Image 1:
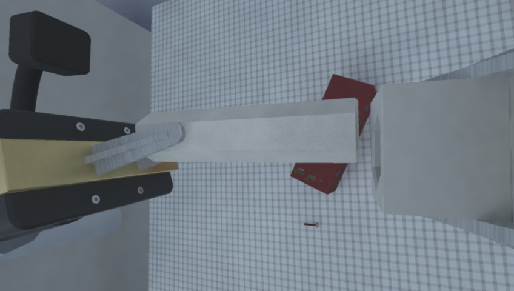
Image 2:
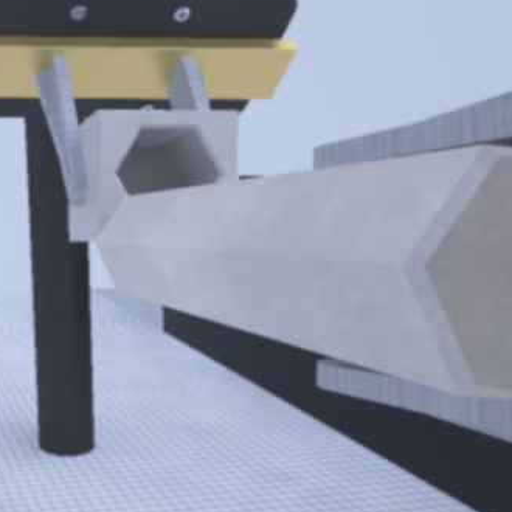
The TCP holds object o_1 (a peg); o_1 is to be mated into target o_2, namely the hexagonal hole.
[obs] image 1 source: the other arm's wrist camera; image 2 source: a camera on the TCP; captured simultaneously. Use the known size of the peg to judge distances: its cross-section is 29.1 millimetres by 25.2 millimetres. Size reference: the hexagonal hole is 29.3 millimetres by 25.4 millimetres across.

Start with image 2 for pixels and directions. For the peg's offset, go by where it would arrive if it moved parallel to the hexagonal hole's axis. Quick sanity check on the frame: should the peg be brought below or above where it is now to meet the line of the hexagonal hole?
Above
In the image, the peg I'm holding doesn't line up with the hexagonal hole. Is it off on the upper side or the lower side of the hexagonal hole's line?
lower
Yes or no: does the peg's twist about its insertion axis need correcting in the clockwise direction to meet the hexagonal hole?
No
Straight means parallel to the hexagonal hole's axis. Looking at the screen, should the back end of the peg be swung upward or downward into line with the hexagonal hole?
upward
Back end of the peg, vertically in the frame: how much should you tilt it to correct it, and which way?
3°, up
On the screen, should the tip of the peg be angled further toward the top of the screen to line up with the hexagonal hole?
No
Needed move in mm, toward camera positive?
-12.6 mm
